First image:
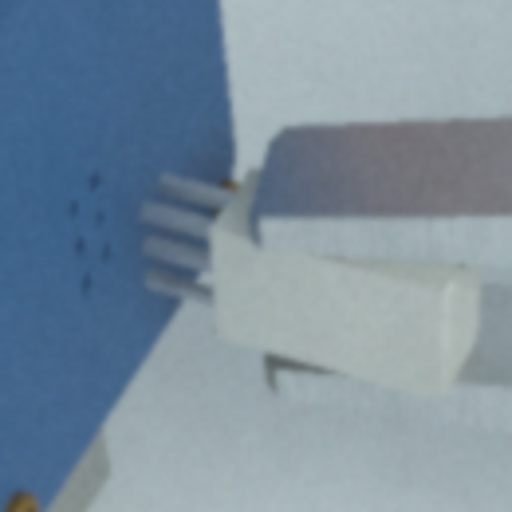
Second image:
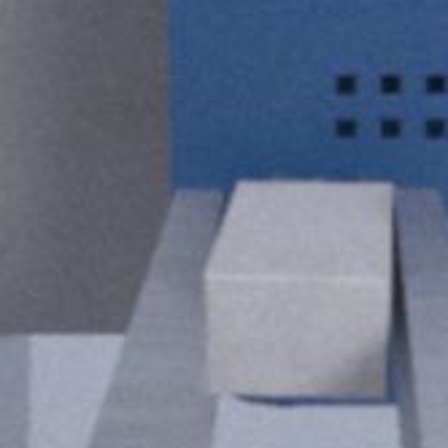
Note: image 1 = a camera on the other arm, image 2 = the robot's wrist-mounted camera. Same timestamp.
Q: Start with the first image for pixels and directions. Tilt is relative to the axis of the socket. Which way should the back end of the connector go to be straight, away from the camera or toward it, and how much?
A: Toward the camera, 2 degrees.

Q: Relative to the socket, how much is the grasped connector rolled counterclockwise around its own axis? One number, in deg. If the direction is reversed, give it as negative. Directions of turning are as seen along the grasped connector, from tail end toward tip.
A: 0

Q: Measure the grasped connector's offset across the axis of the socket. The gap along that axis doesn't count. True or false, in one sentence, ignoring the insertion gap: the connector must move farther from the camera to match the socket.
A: False, it must not move farther from the camera.

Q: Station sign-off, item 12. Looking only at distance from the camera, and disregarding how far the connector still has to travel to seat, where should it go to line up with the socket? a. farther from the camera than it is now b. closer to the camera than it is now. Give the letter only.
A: b

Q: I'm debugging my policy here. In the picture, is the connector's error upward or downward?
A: Upward

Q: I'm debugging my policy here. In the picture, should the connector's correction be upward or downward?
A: Downward

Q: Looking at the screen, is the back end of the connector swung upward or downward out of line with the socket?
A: downward

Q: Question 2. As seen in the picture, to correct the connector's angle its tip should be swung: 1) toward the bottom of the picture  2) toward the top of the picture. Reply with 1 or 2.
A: 1

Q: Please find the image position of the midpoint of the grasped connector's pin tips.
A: [154, 230]

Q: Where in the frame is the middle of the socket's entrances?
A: [92, 232]

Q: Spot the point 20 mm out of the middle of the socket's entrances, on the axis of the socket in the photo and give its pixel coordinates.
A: [260, 269]

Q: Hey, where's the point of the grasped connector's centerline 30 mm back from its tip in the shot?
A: [400, 299]

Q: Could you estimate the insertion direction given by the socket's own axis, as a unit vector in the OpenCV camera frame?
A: [-0.92, -0.24, 0.32]

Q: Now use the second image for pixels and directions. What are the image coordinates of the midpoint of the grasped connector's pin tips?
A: [320, 204]

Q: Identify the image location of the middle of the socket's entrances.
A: [390, 108]

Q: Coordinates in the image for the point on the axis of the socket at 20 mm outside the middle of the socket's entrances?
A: [401, 159]

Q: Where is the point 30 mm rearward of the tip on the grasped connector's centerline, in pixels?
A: [302, 306]

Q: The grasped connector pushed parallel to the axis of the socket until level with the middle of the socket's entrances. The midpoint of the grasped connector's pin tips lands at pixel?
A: [320, 199]

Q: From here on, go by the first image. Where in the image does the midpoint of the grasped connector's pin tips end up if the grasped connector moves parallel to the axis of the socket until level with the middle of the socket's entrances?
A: [142, 228]
